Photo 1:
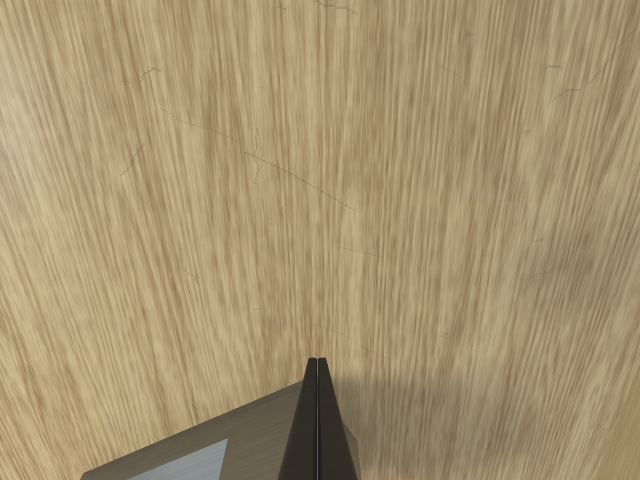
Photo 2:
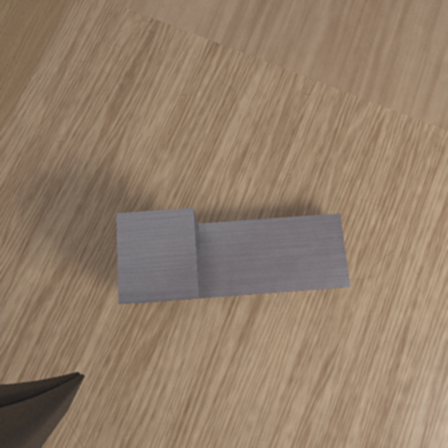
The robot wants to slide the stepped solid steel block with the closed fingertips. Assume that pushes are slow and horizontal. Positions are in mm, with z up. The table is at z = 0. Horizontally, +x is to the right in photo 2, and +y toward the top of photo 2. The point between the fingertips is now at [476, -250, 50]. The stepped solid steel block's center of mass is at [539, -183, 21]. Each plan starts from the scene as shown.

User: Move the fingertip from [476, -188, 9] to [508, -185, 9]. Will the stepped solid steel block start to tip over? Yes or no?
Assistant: No

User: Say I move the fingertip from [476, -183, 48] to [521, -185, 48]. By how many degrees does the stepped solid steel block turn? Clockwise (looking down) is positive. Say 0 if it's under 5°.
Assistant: 0

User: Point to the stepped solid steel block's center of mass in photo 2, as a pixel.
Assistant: [207, 258]

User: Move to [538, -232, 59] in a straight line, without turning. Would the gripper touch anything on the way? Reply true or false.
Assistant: false

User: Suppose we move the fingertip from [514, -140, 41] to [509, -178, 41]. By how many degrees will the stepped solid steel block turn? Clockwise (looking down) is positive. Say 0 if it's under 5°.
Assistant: -20

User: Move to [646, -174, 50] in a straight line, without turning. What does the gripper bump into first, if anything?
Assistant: Nothing

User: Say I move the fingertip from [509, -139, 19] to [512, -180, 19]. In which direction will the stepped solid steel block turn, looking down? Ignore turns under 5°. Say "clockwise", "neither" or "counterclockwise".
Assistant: counterclockwise

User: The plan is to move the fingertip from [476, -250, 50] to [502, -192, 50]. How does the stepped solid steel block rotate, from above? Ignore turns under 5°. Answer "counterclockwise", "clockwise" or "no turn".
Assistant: clockwise

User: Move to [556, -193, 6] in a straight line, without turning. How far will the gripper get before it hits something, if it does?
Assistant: About 60 mm

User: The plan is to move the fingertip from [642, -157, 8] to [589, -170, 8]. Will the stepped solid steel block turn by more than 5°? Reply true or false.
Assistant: false

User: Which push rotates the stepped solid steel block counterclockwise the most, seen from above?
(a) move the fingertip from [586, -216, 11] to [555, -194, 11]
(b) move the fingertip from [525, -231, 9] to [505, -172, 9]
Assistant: (a)

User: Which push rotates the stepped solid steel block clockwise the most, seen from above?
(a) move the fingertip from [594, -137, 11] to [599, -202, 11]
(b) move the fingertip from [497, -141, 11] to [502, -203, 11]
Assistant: (a)
